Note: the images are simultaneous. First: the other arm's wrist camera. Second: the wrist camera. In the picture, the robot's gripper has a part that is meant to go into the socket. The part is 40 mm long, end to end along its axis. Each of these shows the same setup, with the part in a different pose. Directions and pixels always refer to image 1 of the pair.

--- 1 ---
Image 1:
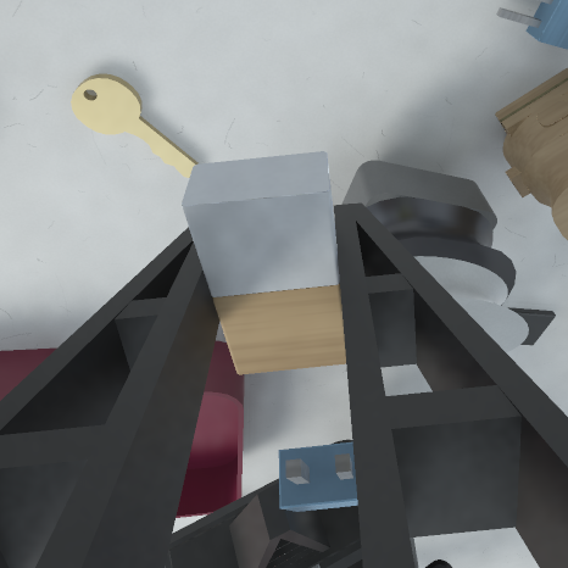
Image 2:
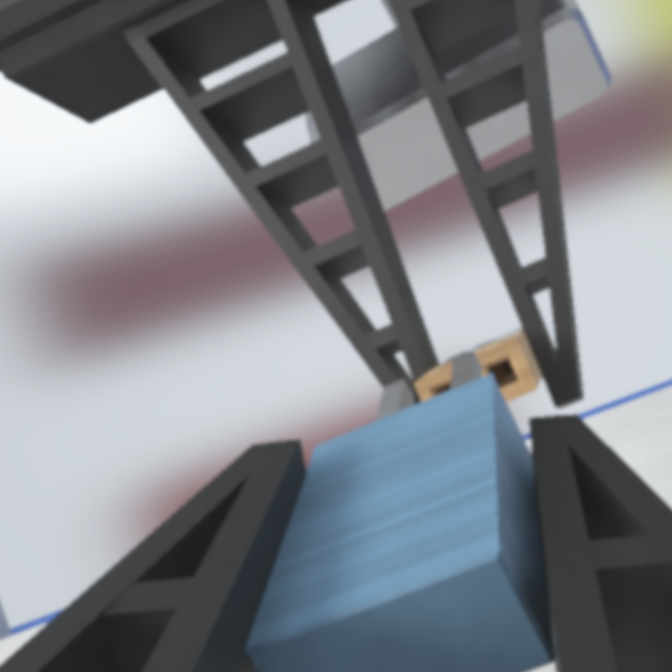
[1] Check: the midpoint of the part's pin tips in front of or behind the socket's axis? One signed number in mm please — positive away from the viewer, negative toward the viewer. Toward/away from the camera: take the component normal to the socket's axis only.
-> -4.7
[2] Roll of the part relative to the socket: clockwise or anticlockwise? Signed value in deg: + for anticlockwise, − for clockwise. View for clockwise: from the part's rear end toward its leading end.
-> 0
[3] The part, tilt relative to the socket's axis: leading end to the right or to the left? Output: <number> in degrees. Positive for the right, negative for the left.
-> -3
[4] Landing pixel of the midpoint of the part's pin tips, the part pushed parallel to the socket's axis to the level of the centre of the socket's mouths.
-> [298, 375]
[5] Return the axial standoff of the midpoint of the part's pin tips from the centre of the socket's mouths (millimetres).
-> 25.3 mm

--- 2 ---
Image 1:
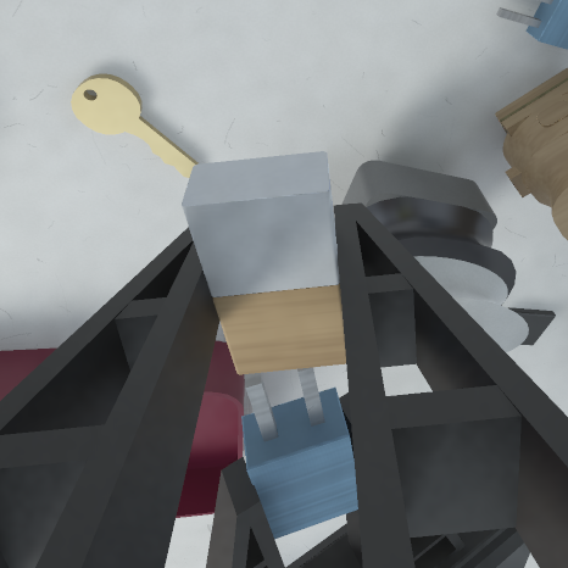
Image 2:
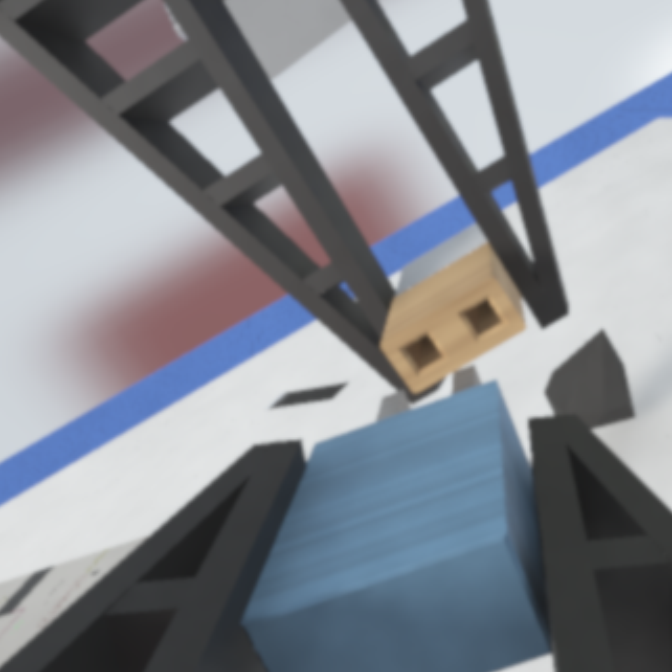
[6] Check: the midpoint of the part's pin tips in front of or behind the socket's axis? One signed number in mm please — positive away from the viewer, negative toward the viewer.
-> +2.1
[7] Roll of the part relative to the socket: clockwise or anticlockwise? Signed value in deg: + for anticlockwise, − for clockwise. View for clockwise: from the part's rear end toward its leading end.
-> -12
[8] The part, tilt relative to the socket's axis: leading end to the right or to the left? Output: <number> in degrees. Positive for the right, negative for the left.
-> -1
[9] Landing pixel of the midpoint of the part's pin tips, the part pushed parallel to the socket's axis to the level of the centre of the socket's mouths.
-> [270, 338]
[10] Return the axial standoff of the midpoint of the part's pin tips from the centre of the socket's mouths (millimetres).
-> 8.1 mm

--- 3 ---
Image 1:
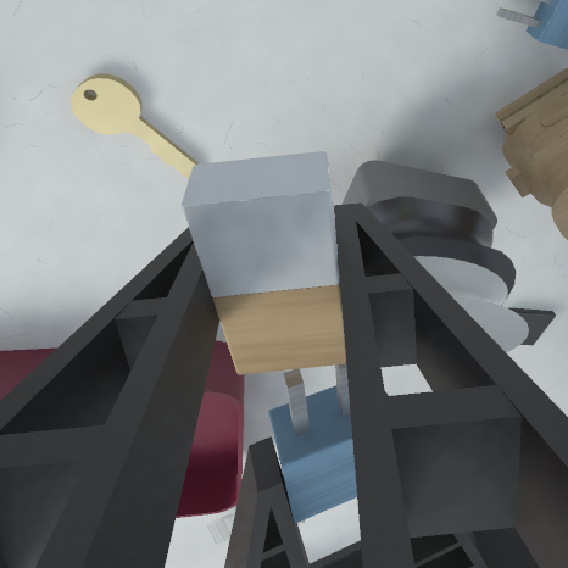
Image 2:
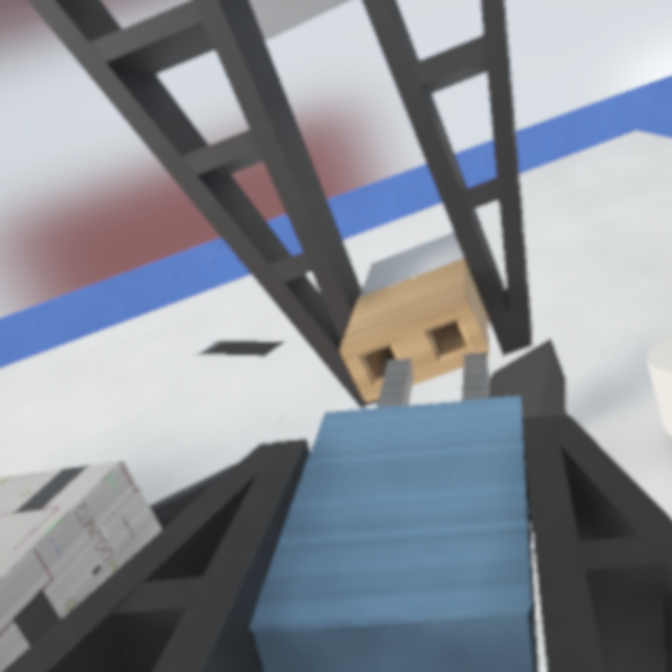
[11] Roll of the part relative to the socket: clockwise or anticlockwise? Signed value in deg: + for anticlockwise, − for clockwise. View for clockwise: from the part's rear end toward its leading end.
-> -16
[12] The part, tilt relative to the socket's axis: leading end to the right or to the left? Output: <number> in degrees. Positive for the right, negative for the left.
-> +2
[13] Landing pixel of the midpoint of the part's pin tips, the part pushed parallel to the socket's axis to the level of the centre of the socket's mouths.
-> [315, 343]
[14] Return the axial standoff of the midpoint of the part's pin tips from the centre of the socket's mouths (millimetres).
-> 6.2 mm

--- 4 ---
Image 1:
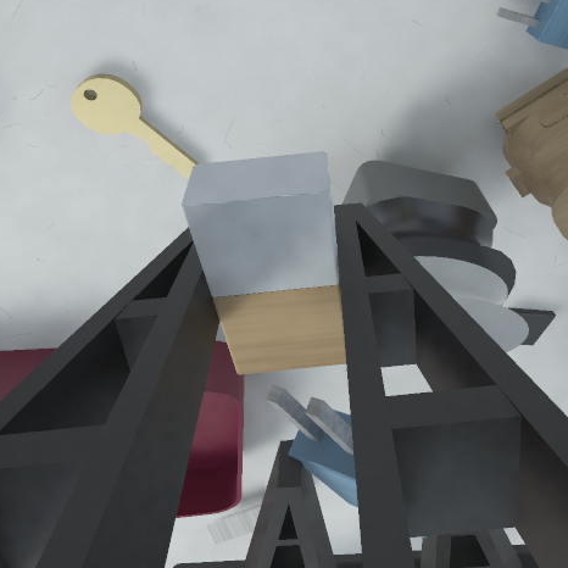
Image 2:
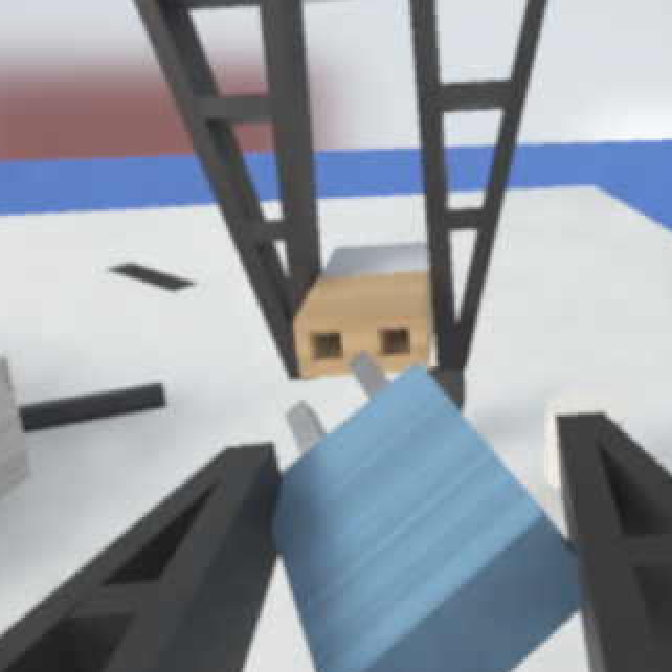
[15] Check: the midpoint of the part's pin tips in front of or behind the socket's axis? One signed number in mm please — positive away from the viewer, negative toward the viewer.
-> -0.4
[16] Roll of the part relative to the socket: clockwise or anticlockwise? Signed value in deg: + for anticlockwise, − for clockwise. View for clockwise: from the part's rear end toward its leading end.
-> +30
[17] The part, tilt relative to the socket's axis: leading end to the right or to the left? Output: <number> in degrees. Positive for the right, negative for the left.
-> -22
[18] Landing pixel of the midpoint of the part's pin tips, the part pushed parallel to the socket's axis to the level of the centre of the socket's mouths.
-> [282, 350]
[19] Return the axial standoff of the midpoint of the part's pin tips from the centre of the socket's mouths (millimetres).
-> 12.7 mm

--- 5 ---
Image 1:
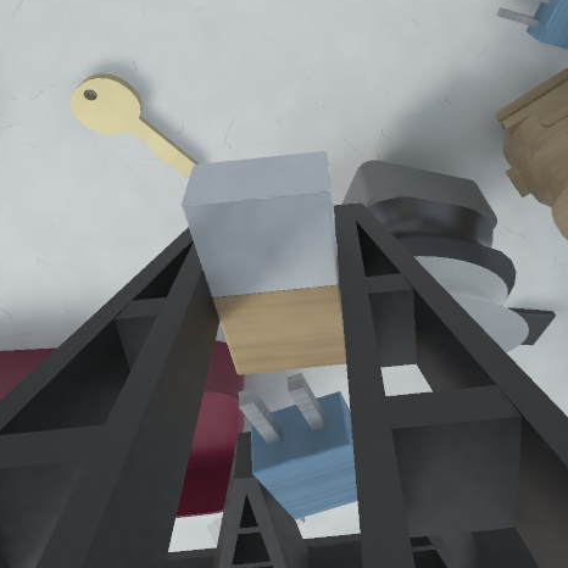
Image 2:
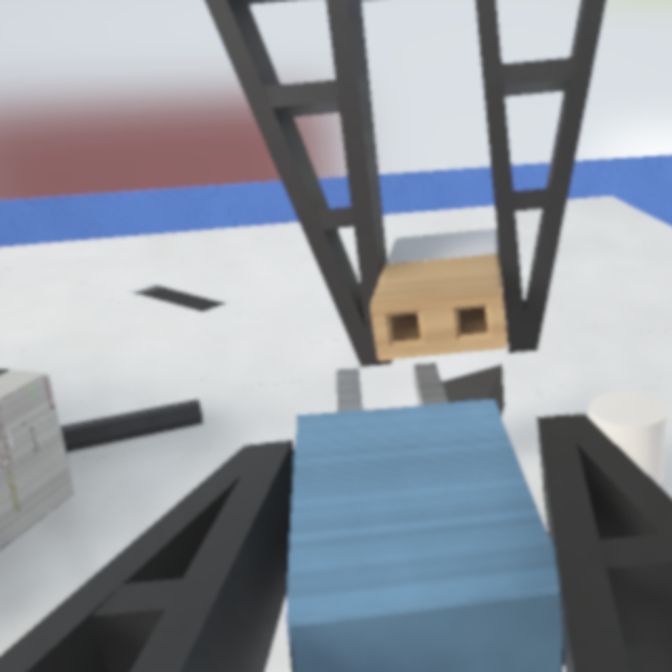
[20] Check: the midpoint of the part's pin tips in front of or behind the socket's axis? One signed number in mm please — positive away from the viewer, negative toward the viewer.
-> +1.9
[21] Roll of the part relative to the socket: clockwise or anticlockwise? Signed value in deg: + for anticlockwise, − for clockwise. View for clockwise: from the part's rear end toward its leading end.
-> -6
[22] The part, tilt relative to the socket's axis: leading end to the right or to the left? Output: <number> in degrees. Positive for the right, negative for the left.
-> -10
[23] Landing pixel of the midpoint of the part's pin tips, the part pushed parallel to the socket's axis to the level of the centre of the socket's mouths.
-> [257, 343]
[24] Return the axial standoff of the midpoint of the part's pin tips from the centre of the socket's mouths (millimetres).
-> 11.7 mm

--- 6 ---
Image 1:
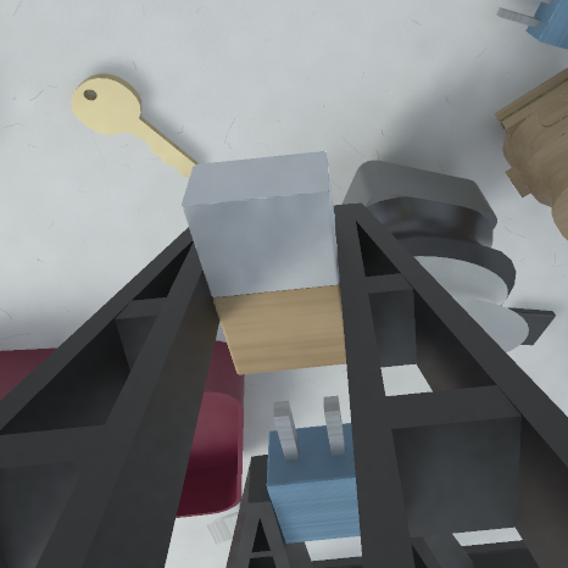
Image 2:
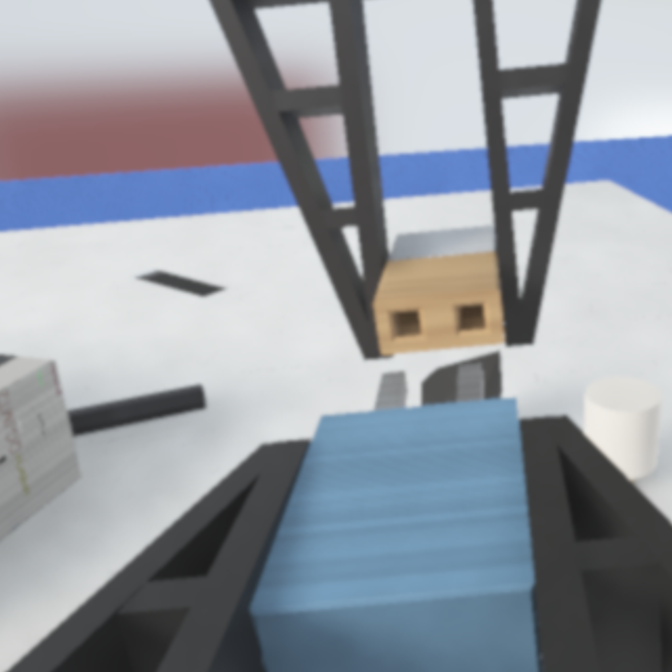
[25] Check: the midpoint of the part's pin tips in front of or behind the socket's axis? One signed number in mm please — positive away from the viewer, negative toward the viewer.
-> 0.0
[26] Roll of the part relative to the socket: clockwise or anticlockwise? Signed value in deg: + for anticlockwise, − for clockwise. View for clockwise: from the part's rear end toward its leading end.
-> 0
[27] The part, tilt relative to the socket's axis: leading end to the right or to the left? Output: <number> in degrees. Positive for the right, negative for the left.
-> 0
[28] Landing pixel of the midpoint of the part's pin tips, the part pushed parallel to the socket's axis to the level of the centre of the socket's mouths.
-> [293, 344]
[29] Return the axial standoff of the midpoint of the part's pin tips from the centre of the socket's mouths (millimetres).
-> 16.1 mm
